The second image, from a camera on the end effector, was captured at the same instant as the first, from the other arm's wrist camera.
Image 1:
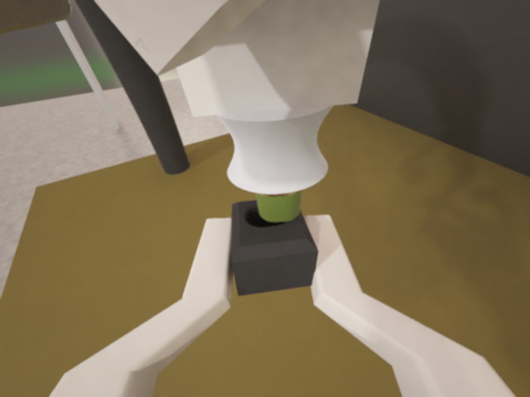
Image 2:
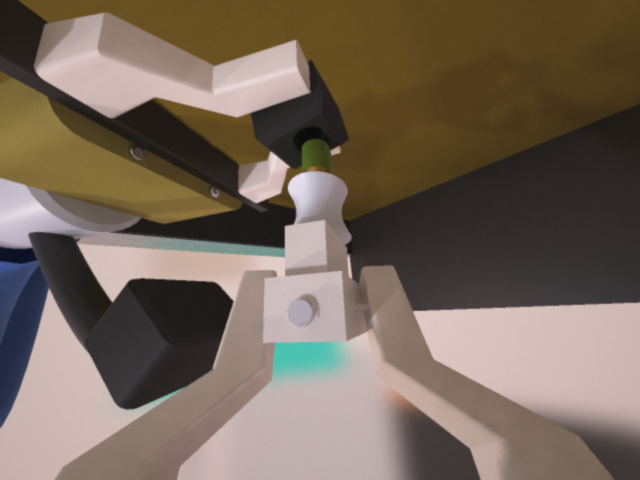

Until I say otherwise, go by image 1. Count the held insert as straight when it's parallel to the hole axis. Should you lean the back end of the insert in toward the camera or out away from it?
away
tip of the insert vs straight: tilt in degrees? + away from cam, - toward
+10.8°
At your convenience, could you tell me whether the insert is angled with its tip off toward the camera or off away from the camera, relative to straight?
Away
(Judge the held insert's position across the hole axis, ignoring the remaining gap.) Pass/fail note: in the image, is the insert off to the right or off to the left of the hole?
Off to the right
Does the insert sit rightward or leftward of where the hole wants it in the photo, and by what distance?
Rightward, 3.4 mm
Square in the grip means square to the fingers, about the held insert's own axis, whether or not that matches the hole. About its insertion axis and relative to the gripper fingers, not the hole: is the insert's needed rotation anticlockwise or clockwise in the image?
clockwise
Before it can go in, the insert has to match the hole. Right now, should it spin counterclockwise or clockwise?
counterclockwise
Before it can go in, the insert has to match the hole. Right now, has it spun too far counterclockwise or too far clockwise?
clockwise
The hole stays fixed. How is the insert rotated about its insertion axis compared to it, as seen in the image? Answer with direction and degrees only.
clockwise 9.3 degrees
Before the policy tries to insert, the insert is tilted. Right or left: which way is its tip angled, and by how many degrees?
Right, 2.8 degrees
